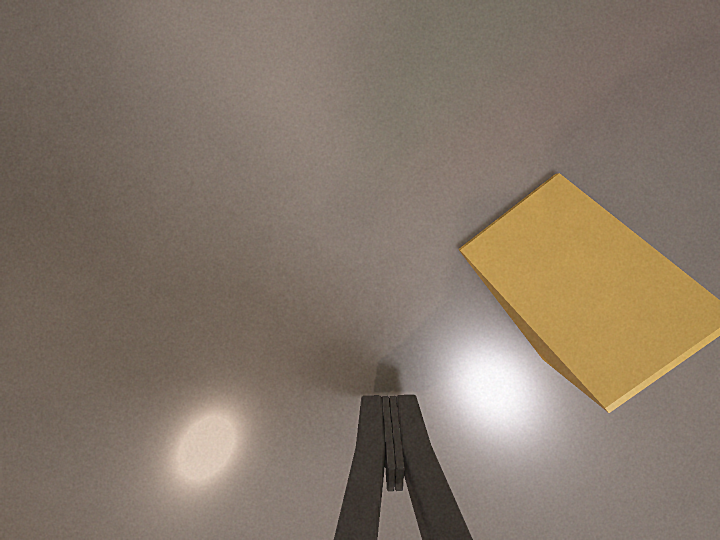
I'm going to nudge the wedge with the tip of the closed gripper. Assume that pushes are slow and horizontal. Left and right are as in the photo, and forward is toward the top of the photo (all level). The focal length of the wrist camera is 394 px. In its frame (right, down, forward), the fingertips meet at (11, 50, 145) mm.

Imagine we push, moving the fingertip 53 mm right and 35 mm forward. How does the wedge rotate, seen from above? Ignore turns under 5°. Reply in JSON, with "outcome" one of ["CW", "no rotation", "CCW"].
{"outcome": "no rotation"}

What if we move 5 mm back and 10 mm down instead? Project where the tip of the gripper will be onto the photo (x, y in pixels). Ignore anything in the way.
(386, 405)

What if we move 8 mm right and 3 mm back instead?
(410, 413)
